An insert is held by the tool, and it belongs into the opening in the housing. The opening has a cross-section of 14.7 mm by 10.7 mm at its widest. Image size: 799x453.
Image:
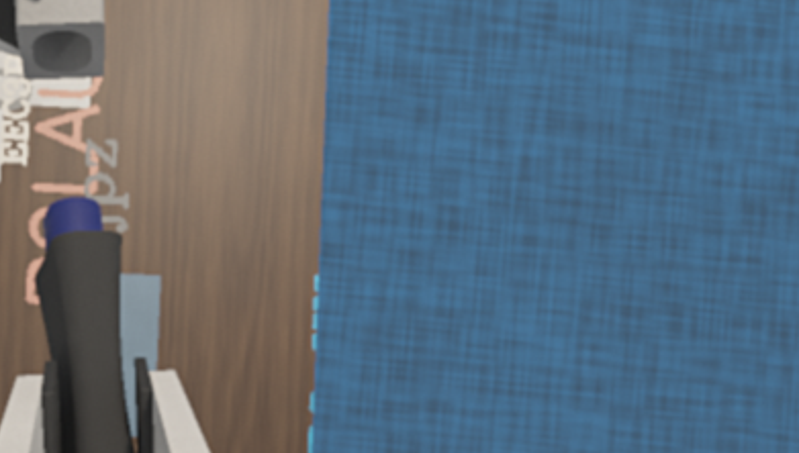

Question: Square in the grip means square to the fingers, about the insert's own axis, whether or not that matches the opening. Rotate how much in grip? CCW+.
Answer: +13°
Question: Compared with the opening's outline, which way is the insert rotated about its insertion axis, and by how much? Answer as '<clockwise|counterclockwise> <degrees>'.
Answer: clockwise 13
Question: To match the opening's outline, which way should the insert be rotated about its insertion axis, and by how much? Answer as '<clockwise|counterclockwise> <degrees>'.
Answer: counterclockwise 13
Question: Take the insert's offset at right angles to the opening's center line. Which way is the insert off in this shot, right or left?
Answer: It's off to the right.
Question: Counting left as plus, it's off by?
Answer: -0.7 mm
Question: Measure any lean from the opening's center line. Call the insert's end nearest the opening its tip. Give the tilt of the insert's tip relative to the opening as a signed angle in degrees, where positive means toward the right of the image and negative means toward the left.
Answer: -3°
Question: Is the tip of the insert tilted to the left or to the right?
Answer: The tip is tilted to the left.
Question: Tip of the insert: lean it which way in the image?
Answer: Right
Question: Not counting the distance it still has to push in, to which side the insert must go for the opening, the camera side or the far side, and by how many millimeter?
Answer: To the camera side, 15.3 mm.
